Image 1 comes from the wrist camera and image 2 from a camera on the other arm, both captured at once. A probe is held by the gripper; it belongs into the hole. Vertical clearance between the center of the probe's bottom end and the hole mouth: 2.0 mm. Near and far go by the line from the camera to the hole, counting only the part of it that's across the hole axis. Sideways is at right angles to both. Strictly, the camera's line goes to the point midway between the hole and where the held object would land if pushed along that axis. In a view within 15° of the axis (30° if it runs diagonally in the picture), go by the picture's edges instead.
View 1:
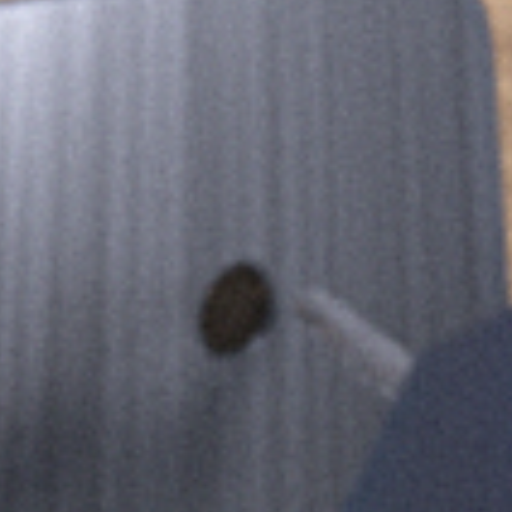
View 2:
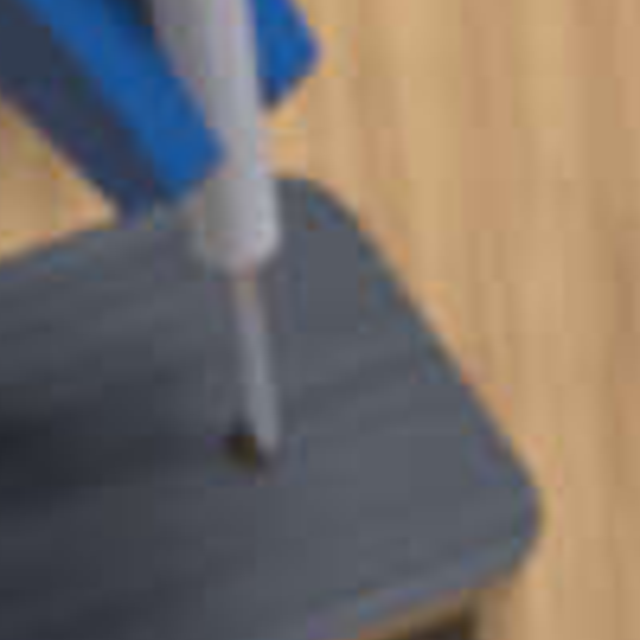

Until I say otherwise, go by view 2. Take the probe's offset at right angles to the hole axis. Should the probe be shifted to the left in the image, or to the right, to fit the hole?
It should be shifted to the left.
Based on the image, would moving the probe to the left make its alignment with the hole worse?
No
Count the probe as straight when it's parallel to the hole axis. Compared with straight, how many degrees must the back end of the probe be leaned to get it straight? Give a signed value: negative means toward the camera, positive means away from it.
-3.7°
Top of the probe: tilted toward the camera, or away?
Away
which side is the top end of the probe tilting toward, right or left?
left
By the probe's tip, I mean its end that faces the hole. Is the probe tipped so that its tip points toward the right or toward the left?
Its tip points toward the right.
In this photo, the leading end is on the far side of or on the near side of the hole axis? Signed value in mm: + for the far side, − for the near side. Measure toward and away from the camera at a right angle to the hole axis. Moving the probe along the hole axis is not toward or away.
-2.8
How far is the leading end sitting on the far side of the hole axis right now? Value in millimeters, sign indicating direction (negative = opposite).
-2.8
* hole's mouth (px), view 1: [238, 310]
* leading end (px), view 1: [295, 295]
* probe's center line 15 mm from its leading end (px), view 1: [378, 360]
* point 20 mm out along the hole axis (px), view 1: [388, 344]
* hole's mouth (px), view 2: [250, 444]
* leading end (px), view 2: [269, 456]
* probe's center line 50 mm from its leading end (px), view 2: [204, 35]
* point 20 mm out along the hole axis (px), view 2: [262, 301]
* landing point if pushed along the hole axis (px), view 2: [267, 469]
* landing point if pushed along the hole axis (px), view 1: [282, 293]
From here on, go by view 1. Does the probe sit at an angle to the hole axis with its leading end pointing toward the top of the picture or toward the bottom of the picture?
up
